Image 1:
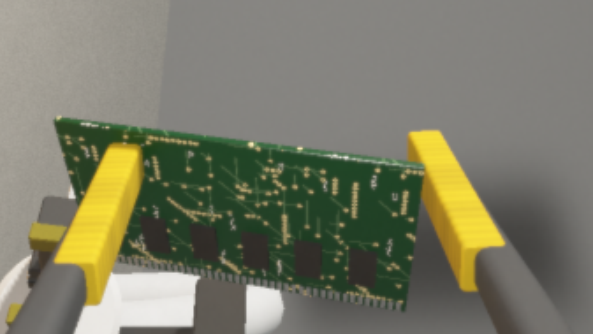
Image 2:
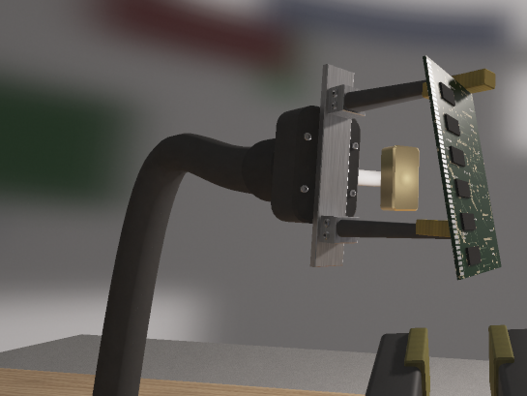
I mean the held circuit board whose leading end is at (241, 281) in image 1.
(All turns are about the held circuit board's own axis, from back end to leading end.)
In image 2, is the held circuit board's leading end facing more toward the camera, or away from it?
Toward

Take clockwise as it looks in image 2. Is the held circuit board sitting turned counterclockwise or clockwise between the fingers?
Counterclockwise
